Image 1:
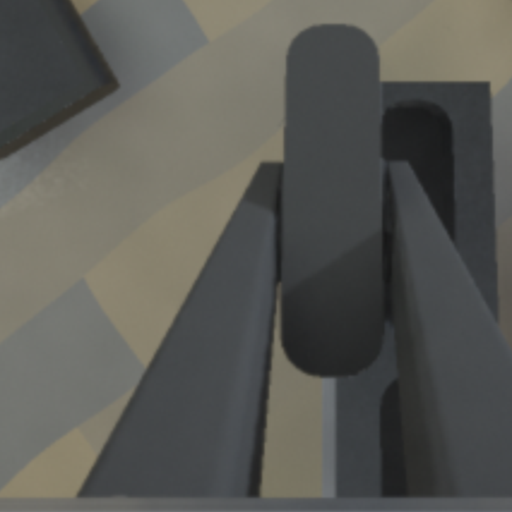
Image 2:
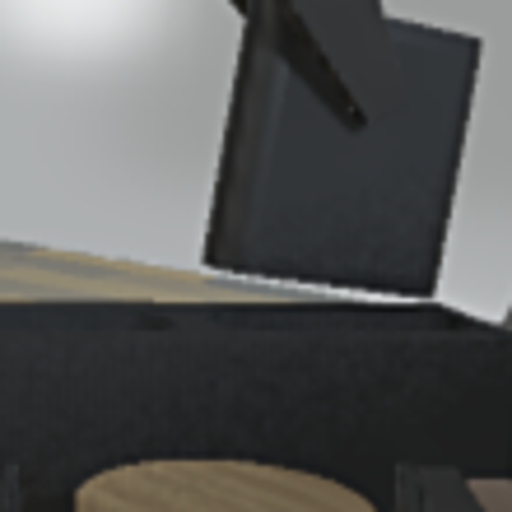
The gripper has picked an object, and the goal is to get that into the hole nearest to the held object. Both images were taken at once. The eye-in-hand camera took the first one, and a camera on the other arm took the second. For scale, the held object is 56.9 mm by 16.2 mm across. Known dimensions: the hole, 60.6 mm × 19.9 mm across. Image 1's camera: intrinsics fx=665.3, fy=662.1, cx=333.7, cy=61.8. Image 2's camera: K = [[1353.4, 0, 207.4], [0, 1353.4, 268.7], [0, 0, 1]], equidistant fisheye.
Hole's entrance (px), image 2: [344, 321]
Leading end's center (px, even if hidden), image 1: [338, 207]
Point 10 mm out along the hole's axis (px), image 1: [420, 219]
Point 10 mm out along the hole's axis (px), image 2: [348, 275]
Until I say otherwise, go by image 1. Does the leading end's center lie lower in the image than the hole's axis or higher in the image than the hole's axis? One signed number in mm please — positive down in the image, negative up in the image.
-3
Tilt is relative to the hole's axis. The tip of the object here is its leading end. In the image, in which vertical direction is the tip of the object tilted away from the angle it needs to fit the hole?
Down
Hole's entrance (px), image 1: [416, 216]
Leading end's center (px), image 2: [320, 281]
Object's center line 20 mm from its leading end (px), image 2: [336, 195]
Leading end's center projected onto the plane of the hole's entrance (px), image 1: [339, 206]
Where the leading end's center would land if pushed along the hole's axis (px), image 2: [318, 303]
